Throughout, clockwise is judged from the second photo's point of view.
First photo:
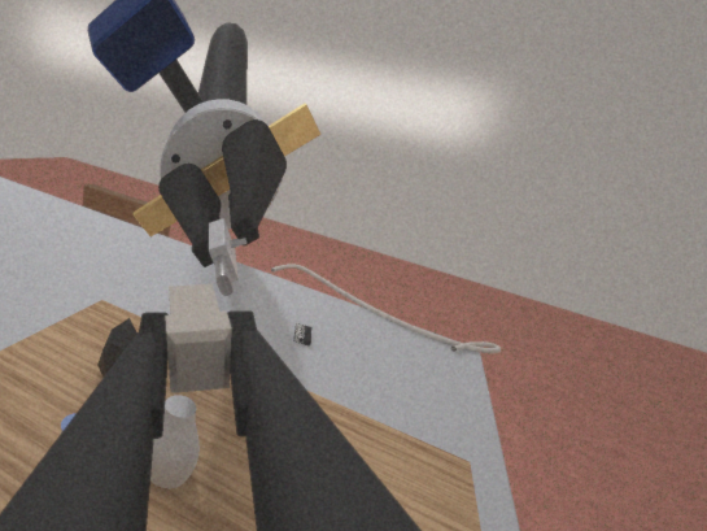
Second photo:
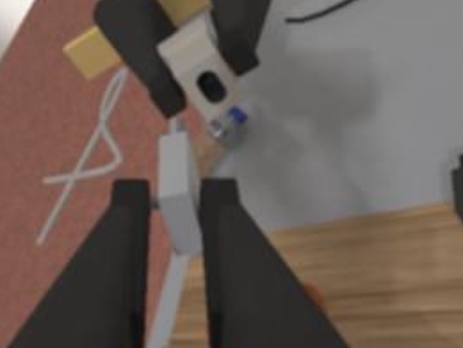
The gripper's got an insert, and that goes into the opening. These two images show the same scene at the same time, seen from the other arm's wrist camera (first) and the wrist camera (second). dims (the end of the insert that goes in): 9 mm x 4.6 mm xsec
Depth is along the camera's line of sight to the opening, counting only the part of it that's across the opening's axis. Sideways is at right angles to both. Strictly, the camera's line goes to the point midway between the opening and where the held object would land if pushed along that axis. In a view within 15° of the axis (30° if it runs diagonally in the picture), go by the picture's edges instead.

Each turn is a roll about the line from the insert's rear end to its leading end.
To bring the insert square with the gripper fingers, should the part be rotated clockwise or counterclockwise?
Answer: clockwise
